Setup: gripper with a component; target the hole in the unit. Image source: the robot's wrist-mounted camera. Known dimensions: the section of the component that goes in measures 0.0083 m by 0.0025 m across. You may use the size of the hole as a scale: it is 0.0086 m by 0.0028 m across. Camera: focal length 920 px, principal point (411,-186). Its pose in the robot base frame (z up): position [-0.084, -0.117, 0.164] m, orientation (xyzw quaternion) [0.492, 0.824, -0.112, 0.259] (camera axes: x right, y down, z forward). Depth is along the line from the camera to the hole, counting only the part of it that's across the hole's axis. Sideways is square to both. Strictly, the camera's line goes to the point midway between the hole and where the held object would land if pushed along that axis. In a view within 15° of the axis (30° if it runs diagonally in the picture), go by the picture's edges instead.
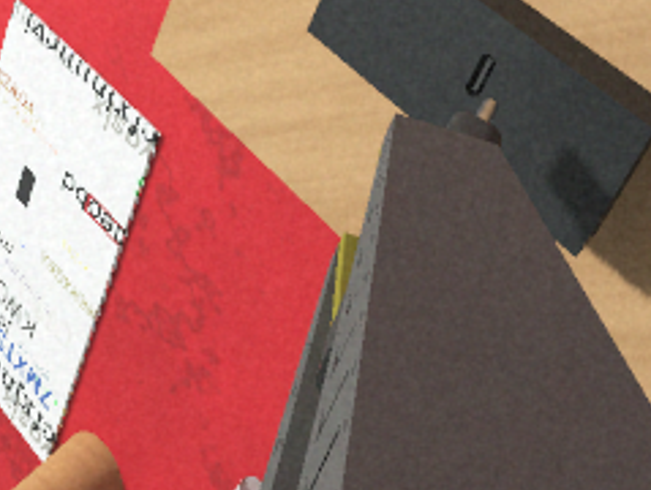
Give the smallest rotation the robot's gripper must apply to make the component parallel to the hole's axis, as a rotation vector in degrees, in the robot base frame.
[14, -5, 0]

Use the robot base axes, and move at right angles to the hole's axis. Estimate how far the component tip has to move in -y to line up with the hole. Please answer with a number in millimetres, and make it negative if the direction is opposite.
6.2

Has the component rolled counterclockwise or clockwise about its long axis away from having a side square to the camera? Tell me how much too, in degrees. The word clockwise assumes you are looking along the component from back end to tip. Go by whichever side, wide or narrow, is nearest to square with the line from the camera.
4° counterclockwise

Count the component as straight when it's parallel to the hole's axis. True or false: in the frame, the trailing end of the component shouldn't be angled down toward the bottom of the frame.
True

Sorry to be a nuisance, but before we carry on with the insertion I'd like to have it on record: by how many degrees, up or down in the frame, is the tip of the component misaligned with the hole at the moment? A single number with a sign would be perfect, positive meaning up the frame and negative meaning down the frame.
+15°

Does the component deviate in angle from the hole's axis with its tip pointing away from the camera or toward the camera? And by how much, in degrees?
1° away

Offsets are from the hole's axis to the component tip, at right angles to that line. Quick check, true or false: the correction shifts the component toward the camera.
False

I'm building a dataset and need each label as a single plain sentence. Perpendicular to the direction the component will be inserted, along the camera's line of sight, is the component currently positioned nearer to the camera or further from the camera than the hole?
It is positioned nearer to the camera.

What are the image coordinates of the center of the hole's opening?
(480,76)

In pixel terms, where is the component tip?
(484,119)

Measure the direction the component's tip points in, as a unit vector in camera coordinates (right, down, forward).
[0.38, -0.26, 0.89]

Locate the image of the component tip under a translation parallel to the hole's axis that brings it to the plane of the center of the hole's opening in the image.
(510,99)
